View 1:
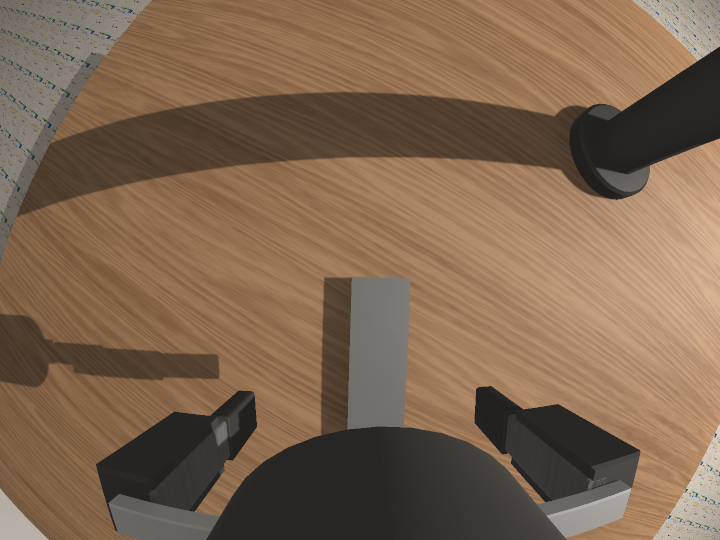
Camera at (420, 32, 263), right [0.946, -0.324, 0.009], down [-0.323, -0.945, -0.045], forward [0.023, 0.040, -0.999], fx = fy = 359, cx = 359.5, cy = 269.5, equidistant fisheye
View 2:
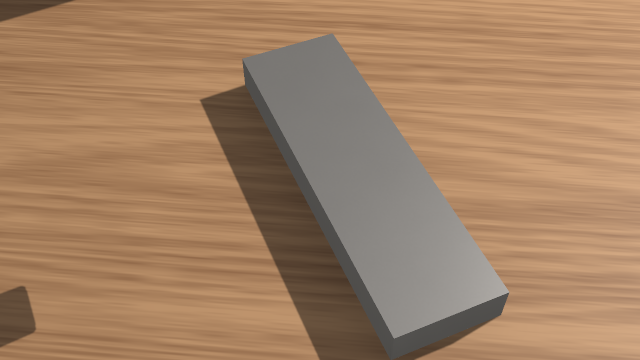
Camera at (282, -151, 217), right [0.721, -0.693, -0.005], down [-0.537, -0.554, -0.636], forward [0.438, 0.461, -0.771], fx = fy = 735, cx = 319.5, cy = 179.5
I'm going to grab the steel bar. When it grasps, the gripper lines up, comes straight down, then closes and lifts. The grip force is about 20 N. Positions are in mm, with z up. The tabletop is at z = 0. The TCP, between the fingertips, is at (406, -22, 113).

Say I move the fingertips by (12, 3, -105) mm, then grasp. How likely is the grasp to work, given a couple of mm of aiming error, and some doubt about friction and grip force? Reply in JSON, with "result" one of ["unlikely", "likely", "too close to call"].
{"result": "likely"}
